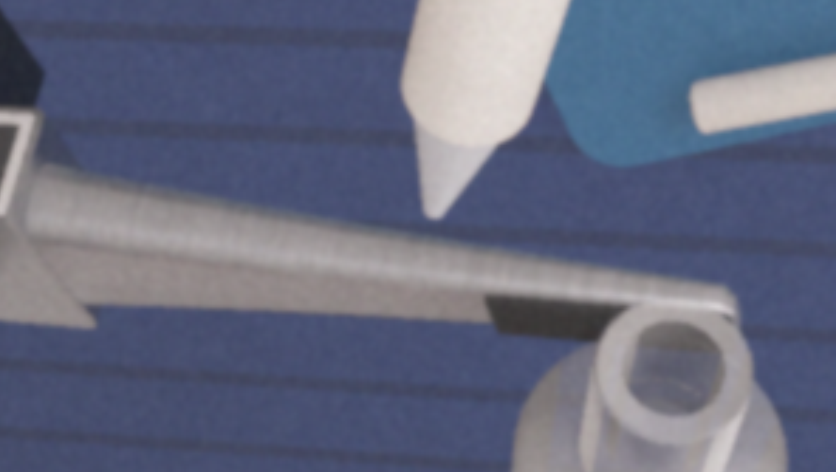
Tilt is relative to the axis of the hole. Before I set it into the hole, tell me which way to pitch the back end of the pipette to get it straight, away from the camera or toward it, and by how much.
Toward the camera by 4°
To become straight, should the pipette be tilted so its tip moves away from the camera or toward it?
It should be tilted so its tip moves away from the camera.
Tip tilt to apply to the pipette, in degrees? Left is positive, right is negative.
-8°
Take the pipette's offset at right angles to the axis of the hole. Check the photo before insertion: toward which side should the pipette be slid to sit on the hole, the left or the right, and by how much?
The right, 28 mm
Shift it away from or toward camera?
Toward
